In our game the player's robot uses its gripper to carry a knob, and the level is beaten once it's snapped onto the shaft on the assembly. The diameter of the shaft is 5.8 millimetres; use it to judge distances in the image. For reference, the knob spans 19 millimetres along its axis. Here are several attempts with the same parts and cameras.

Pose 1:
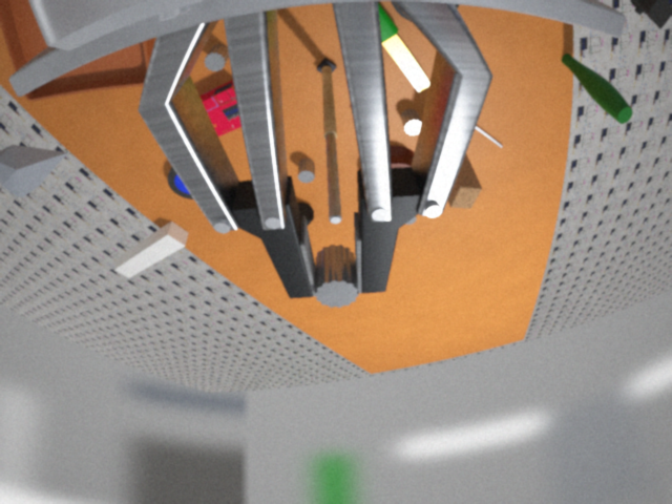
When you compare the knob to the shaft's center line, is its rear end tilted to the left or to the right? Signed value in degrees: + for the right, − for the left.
0
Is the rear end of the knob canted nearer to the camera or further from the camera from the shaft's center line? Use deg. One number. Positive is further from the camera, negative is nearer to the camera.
-11
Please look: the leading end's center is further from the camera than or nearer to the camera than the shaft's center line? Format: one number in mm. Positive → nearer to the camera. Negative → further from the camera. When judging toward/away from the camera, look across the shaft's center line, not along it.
-1.8
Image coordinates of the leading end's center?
(335, 258)
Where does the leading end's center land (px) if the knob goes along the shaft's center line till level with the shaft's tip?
(333, 223)
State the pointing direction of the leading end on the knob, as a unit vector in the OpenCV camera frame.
[-0.03, -0.70, 0.71]

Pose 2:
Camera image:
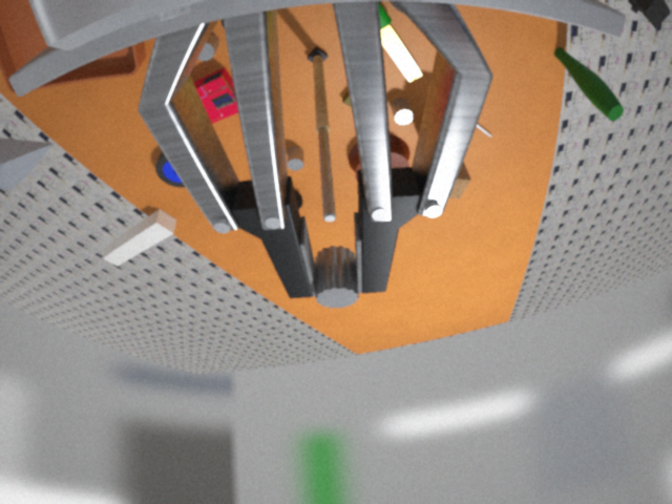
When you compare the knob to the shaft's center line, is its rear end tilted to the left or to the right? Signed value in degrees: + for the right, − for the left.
-2
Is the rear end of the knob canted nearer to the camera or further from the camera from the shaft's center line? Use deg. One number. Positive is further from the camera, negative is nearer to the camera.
-5
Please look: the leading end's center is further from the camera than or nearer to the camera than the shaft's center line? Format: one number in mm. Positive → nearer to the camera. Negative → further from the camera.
2.5
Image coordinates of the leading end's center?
(335, 257)
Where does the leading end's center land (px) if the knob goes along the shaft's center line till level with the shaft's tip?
(331, 215)
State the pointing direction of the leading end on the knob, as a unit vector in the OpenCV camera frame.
[-0.04, -0.81, 0.59]

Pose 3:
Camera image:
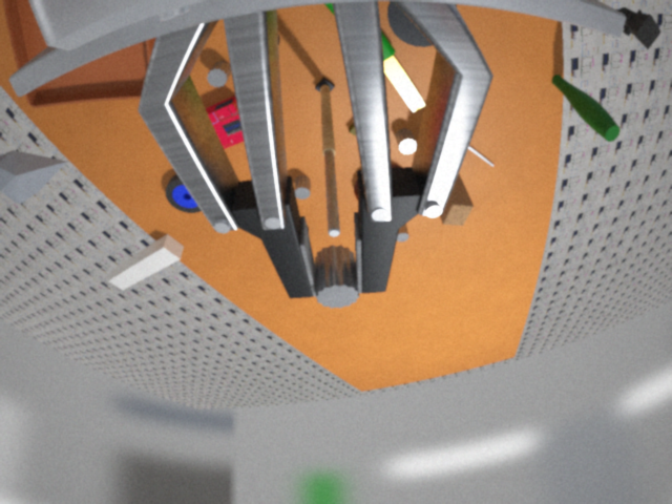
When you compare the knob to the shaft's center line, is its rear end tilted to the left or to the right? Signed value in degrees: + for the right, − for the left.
1
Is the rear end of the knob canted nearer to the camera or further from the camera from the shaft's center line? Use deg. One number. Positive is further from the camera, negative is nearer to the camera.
-2
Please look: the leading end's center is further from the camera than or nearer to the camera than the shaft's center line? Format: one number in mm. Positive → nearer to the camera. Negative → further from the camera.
6.9
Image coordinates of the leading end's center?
(334, 258)
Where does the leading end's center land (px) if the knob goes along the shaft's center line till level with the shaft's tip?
(332, 223)
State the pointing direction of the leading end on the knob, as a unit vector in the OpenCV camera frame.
[-0.06, -0.77, 0.64]

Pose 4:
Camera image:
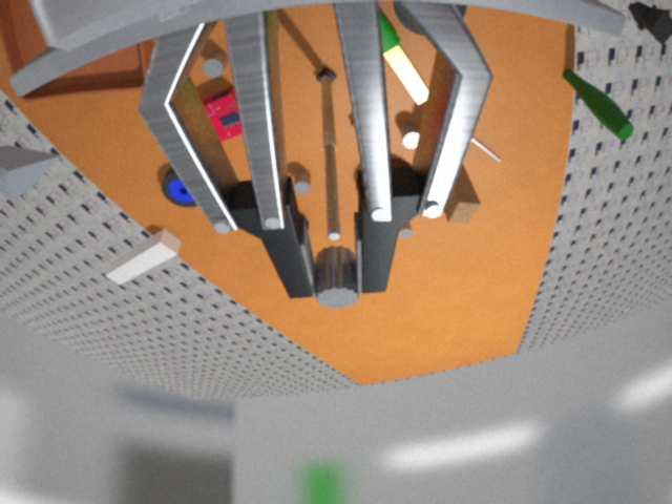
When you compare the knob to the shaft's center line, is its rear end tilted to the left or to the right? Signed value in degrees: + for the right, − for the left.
0
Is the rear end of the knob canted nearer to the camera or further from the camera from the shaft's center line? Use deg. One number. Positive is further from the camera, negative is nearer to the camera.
0
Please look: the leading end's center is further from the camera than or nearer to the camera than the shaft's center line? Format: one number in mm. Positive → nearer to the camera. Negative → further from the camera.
0.0
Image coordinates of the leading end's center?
(335, 257)
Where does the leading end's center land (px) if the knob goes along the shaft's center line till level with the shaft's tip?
(334, 236)
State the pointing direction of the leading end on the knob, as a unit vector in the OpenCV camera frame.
[-0.04, -0.81, 0.59]

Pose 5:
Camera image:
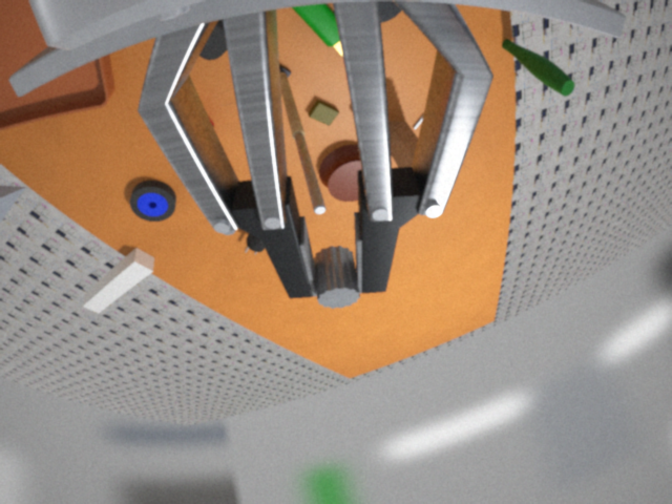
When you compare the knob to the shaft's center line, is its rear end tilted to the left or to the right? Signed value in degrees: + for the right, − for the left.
-7
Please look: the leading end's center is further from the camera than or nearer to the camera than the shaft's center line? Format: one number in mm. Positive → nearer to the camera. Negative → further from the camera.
0.0
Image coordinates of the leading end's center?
(333, 257)
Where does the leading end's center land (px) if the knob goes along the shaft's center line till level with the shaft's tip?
(320, 210)
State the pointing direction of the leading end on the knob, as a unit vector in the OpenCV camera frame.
[-0.11, -0.81, 0.58]

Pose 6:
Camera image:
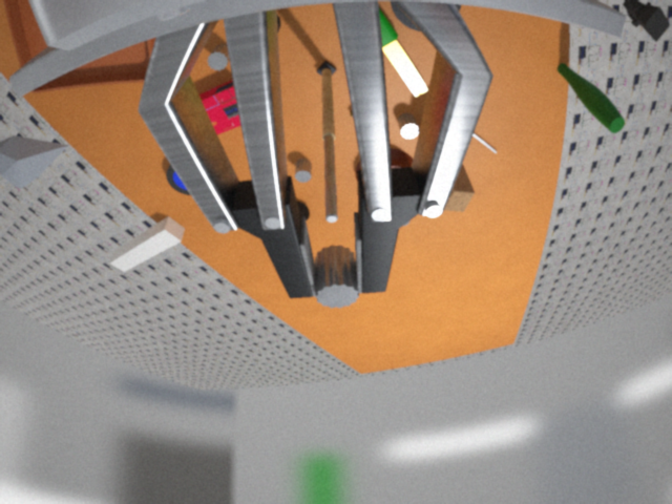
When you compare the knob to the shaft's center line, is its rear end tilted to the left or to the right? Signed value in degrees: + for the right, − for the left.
1
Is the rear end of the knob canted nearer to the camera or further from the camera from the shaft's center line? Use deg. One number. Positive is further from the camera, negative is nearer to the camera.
-6
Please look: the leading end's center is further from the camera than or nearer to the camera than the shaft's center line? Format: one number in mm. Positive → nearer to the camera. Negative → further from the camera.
3.6
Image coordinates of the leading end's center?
(334, 258)
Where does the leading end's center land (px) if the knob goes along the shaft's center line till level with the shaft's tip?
(333, 214)
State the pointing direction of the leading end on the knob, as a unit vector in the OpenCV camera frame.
[-0.05, -0.76, 0.65]

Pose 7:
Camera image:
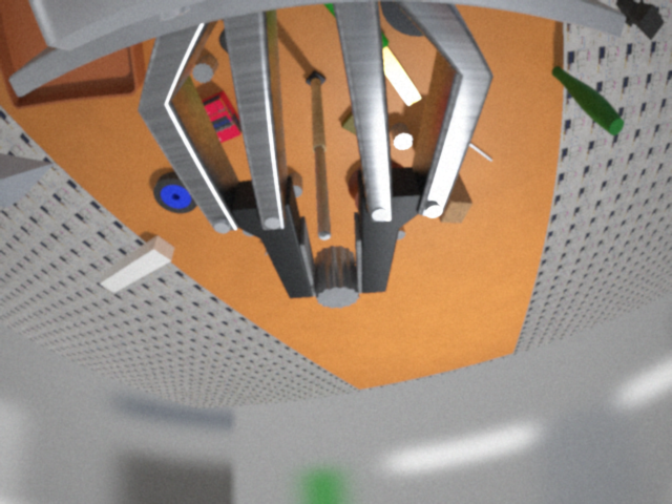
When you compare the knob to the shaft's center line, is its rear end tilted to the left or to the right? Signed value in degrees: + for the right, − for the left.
0
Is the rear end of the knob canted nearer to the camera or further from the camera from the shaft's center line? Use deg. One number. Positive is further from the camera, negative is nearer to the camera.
0
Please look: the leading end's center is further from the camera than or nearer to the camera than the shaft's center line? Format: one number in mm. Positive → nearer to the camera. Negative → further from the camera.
-0.8
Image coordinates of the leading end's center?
(334, 257)
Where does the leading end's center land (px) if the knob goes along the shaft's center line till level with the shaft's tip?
(332, 237)
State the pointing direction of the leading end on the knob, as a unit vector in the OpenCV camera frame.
[-0.07, -0.80, 0.60]

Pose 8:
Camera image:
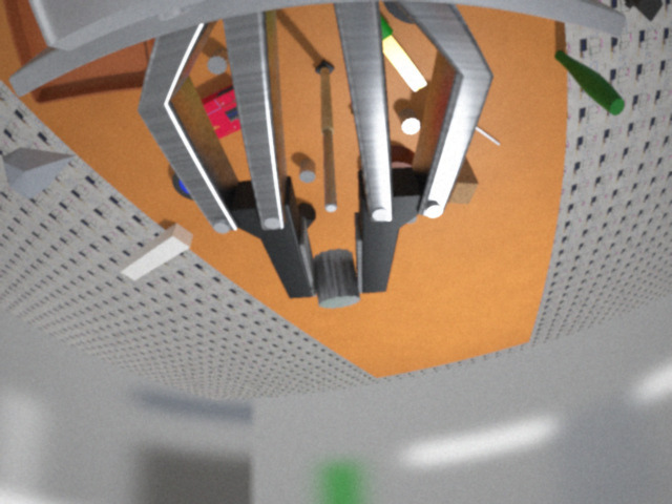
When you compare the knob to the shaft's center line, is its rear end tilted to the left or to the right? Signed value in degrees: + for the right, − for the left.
6
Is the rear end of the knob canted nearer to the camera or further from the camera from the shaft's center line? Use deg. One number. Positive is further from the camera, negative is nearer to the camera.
12
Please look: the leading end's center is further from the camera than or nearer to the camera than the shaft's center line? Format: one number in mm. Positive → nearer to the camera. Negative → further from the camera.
2.5
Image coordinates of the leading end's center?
(332, 257)
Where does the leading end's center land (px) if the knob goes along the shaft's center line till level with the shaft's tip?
(330, 204)
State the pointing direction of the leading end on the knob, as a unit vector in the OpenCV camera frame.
[-0.14, -0.91, 0.40]
